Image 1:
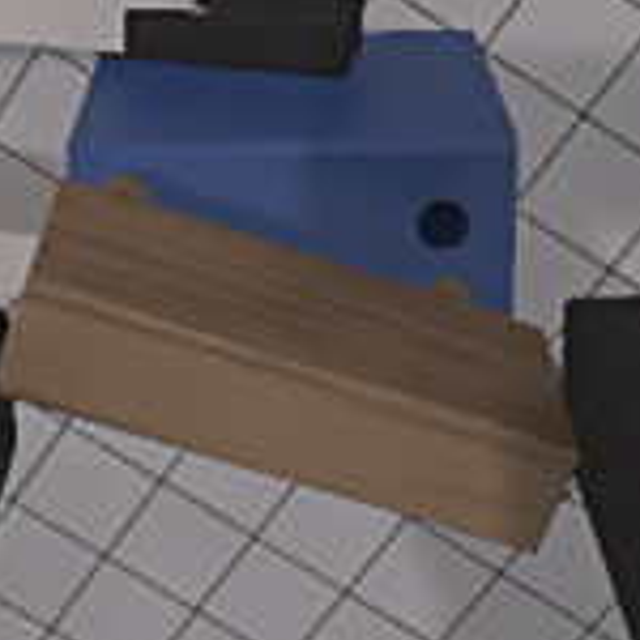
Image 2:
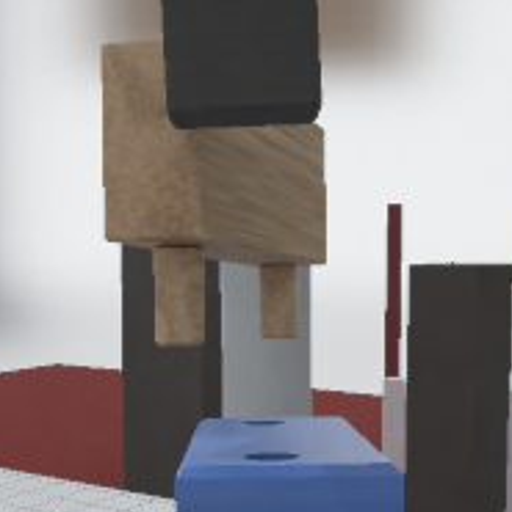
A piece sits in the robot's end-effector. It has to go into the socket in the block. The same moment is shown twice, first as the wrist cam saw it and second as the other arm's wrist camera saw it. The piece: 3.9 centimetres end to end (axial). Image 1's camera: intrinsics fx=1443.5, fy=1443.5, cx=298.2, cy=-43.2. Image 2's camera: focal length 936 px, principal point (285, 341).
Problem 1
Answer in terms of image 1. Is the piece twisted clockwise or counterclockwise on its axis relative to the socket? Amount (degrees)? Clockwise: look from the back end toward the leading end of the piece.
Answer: Clockwise, 20°
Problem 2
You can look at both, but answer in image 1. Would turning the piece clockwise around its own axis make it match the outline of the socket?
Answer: No
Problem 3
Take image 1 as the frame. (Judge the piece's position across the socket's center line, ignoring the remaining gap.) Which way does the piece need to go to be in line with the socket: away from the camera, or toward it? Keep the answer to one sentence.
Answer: It needs to go away from the camera.
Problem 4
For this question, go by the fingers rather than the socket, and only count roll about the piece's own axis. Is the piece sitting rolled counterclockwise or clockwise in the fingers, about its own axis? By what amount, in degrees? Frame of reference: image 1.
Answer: Clockwise, 20°
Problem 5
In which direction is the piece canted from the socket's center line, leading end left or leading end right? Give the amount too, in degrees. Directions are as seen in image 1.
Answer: 0°
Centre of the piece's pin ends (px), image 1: (286, 248)
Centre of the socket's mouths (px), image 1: (287, 227)
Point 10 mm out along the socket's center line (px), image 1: (288, 261)
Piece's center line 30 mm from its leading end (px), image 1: (288, 377)
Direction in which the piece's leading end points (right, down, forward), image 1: [-0.02, -0.27, 0.96]
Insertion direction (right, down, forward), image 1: [-0.02, -0.27, 0.96]
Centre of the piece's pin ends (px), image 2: (236, 341)
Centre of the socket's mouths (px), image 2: (266, 437)
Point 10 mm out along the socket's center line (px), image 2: (266, 373)
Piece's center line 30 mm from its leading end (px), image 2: (234, 148)
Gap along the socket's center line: 15.1 mm
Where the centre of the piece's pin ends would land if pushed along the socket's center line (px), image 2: (237, 437)
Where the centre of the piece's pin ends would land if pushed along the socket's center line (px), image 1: (286, 197)
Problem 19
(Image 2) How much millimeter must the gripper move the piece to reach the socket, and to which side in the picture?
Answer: 4.6 mm to the right
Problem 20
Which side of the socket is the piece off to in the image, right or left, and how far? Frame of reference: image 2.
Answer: Left, 4.6 mm
